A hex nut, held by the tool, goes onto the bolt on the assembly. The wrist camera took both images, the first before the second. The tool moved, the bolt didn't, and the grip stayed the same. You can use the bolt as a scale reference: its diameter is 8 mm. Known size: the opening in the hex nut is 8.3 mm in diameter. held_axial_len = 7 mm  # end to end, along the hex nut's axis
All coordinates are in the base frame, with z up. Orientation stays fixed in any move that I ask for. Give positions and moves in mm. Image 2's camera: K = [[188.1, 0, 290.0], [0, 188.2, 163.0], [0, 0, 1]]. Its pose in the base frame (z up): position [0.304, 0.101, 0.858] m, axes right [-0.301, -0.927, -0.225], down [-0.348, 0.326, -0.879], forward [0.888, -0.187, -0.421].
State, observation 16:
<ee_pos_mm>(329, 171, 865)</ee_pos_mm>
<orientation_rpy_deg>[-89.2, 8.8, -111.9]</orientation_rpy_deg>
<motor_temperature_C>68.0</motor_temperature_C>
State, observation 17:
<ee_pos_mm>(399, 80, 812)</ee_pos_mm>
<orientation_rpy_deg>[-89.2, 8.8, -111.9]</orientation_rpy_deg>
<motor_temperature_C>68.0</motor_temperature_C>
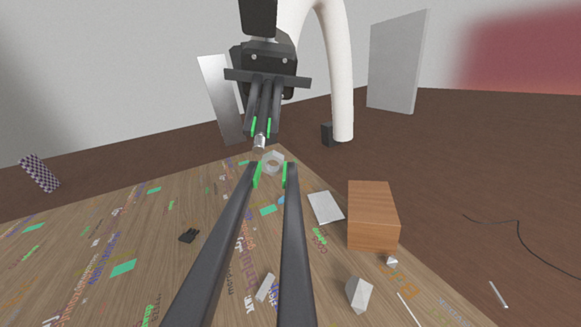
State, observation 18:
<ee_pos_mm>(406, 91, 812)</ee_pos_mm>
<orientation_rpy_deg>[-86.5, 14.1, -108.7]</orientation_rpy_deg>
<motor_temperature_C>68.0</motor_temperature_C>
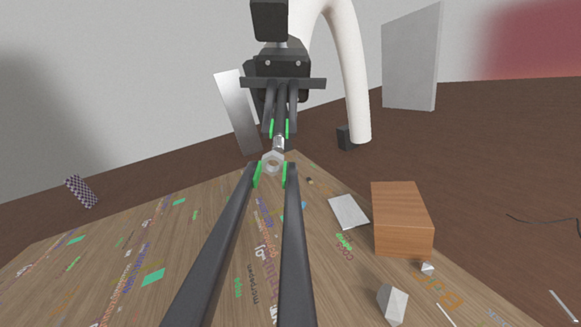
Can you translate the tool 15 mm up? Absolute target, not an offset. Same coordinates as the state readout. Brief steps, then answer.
Now at (406, 91, 812)
Move by (0, 0, 15)
x: 406 + 0 = 406
y: 91 + 0 = 91
z: 812 + 15 = 827
So: (406, 91, 827)
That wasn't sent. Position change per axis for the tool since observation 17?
(7, 11, 0)
